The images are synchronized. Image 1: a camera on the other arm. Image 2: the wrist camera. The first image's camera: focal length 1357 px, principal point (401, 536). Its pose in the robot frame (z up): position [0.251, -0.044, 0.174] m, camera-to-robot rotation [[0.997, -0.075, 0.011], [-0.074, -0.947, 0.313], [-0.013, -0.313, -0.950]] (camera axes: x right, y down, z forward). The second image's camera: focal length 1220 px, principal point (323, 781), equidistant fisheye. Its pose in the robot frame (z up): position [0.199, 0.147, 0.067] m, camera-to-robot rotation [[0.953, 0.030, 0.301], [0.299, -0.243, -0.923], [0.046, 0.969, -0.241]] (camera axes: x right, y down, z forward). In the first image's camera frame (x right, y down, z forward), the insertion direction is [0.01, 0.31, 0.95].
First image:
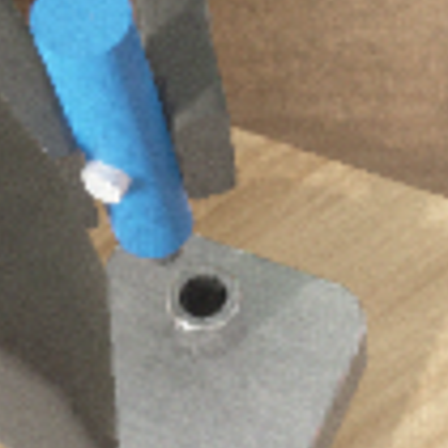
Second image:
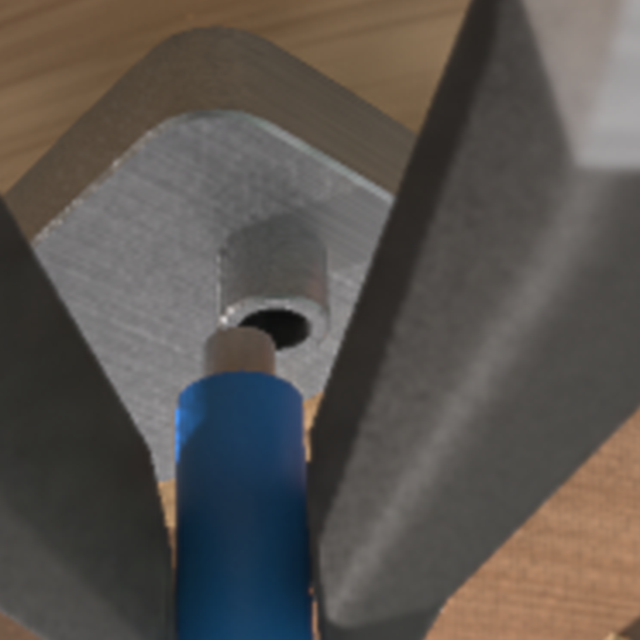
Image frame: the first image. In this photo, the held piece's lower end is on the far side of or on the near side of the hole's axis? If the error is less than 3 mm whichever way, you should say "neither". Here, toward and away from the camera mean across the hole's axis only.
Far side

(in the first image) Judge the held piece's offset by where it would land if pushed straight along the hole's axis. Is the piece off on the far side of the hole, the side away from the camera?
Yes

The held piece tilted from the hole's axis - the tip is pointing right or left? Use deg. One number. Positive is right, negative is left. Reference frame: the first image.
0
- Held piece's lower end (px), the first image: (162, 247)
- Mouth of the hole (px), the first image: (203, 296)
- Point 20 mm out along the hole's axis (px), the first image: (180, 223)
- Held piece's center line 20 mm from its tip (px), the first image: (133, 167)
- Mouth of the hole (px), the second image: (274, 330)
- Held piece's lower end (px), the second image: (238, 345)
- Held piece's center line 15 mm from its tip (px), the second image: (241, 493)
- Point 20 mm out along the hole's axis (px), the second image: (280, 514)
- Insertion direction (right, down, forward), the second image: [-0.05, -0.97, 0.24]
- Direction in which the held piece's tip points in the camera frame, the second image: [-0.05, -0.97, 0.24]
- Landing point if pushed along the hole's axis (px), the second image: (237, 292)
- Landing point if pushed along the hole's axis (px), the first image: (169, 267)
